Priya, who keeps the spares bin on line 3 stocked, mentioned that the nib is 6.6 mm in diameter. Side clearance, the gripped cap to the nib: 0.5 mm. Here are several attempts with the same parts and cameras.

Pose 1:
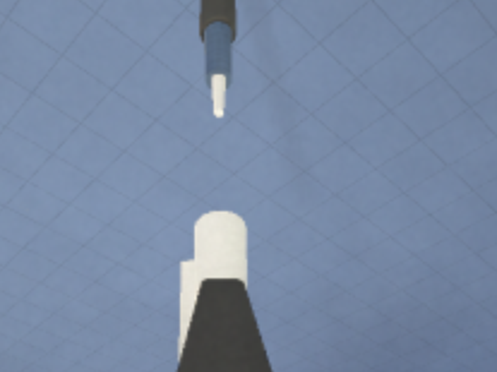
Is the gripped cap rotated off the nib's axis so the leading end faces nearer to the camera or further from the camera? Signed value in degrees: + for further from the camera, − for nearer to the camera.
0
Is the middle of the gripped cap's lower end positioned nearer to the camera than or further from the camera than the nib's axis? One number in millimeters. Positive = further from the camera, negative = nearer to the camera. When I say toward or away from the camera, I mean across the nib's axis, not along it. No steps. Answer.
0.0
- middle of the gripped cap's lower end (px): (220, 227)
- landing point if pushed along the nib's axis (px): (218, 113)

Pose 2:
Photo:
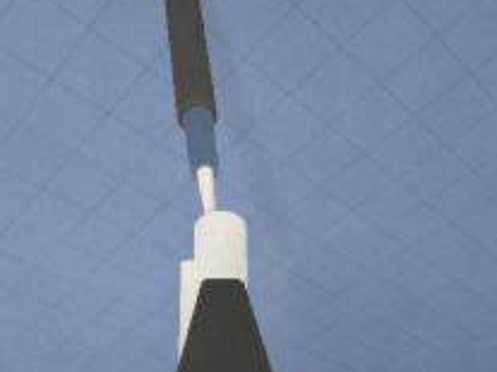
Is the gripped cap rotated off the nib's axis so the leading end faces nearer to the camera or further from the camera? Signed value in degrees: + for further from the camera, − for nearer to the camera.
0
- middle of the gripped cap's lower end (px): (220, 227)
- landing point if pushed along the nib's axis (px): (217, 211)

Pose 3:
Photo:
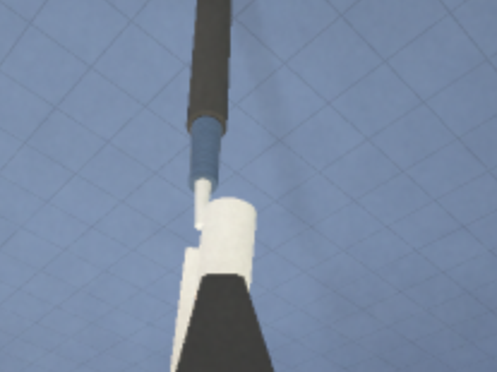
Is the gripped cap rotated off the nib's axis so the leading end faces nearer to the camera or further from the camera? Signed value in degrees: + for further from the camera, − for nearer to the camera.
-10
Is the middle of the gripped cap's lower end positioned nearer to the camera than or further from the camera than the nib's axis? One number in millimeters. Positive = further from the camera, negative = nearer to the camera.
-5.7
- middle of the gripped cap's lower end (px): (230, 211)
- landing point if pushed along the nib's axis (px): (230, 207)
